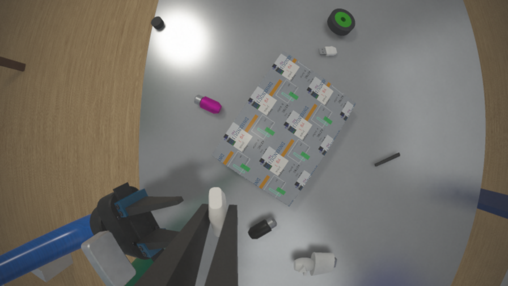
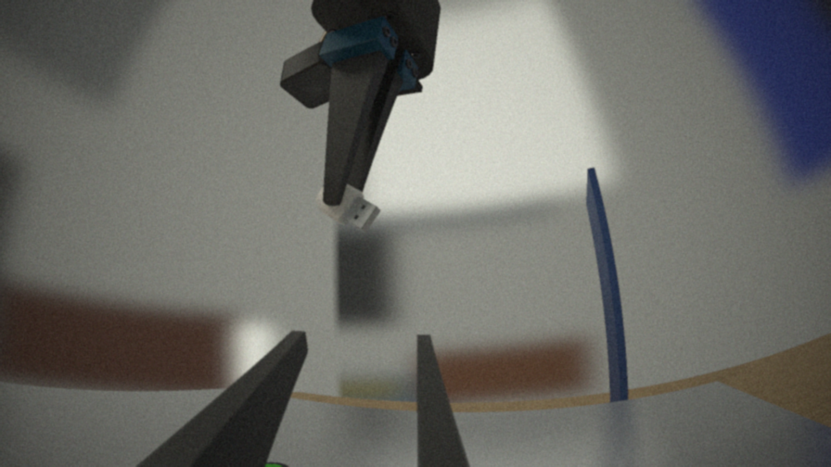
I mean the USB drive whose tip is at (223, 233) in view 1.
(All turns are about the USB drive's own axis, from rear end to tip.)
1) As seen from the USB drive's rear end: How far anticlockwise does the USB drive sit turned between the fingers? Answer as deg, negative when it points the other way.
9
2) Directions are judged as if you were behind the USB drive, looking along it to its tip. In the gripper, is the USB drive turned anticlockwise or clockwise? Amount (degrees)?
Anticlockwise, 9 degrees
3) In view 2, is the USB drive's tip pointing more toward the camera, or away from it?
Toward
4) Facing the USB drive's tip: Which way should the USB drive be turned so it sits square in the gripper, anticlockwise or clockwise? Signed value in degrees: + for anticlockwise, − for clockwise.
9
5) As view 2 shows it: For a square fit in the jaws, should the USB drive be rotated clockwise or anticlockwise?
Anticlockwise
